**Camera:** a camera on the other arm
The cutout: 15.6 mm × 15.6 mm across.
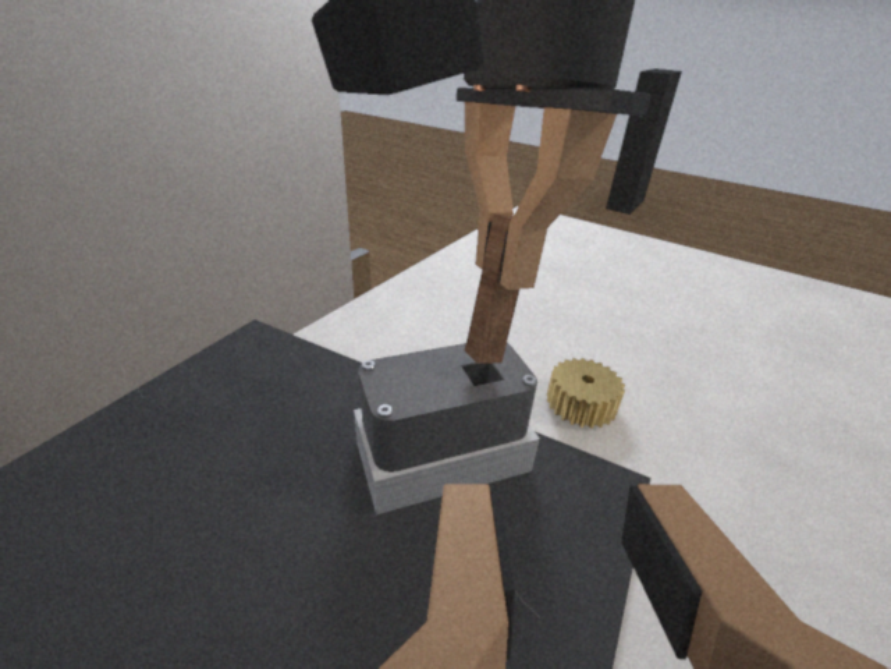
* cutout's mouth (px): [482, 372]
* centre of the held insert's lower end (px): [482, 356]
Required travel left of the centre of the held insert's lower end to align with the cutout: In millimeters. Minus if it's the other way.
-0.7
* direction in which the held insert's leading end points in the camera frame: [-0.18, 0.92, 0.34]
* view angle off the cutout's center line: 51 degrees
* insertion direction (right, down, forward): [-0.05, 0.82, 0.56]
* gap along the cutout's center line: 9.7 mm
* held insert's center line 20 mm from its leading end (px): [491, 317]
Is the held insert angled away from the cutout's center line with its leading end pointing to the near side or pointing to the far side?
near side
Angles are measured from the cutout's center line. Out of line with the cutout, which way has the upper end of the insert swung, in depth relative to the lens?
Away from the lens
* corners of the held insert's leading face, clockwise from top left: [464, 350], [488, 351], [502, 363], [476, 363]
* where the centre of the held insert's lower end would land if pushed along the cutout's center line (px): [480, 372]
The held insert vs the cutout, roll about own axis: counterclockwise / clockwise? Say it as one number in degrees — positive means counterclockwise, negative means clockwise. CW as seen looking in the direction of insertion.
+2
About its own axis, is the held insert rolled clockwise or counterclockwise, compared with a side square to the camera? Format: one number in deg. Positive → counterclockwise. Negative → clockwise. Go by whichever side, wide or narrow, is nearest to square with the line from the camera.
+33
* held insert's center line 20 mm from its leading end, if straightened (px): [487, 321]
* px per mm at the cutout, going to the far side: 1.3
